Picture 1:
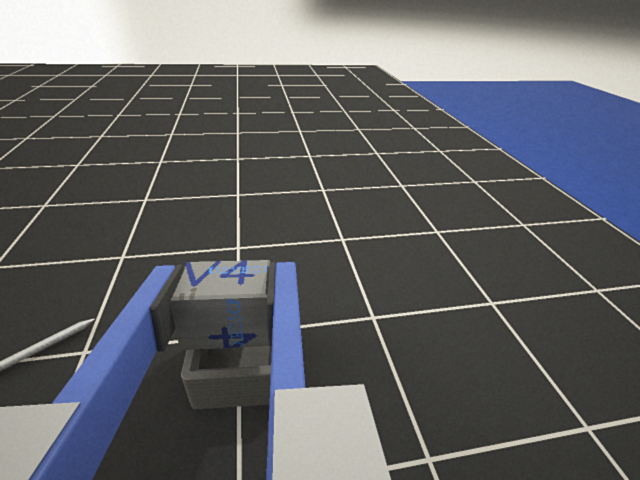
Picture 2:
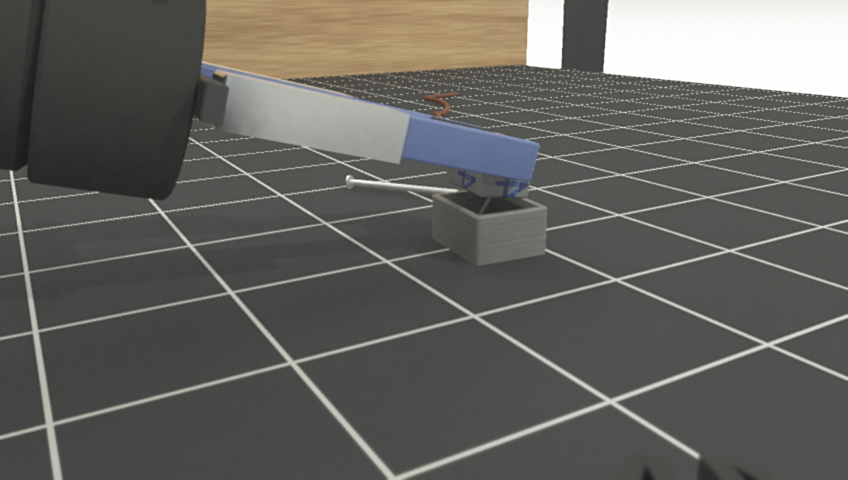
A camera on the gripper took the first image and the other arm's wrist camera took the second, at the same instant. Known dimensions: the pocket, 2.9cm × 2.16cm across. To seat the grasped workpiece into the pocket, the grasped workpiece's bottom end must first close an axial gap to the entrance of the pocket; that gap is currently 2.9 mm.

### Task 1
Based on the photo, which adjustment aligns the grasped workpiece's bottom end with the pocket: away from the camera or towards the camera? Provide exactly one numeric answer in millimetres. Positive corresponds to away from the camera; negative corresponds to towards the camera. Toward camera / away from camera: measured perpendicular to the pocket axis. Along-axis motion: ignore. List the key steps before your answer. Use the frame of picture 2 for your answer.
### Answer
Picture 2: bottom at (485, 189), pocket at (487, 200)
Picture 1: bottom at (230, 327), pocket at (245, 336)
Let g be the gap along the axis, d the offset away from picture 2's camera, and s the offset to the right in picture 2
s ≈ -1.1 mm
In picture 2 it looks 4.1 mm out along the axis: 0.97 g + 0.26 d = 4.1
In picture 1 it looks -4.8 mm across the axis (right is positive): -0.77 d + 0.64 s = -4.8
Solving: g = 2.8 mm, d = 5.3 mm
Final answer: -5.3

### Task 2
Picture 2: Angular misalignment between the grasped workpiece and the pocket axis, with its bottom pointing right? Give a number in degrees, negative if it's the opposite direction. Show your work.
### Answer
Bottom at (485, 189)
10 mm back along its center line: (488, 164)
If it were straight, that would be at (485, 164)
The difference has a component of 3.6 px right
At about 2.61 px/mm, that's 3.6 / 2.61 = 1.4 mm
Its top leans asin(1.4 / 10) = 8° that way, so its bottom points left
Final answer: -8

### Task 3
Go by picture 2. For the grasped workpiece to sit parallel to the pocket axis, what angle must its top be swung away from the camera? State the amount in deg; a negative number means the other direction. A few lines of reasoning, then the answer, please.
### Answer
If it were straight, the grasped workpiece would be seen about 76° from end-on
It's seen about 80° from end-on
Its top leans 80 - 76 = 4° away from the camera, so its bottom points towards the camera
Final answer: -4
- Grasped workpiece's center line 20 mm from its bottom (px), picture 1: (224, 279)
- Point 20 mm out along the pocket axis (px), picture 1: (240, 295)
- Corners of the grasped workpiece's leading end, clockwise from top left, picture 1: (196, 311), (269, 308), (268, 346), (183, 350)
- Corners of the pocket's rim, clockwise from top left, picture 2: (445, 195), (493, 189), (532, 206), (481, 213)
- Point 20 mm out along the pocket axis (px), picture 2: (488, 148)
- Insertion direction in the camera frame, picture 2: [0.01, 0.95, 0.32]
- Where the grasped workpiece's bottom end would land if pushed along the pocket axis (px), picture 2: (484, 197)
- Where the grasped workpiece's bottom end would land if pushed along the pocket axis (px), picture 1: (231, 332)
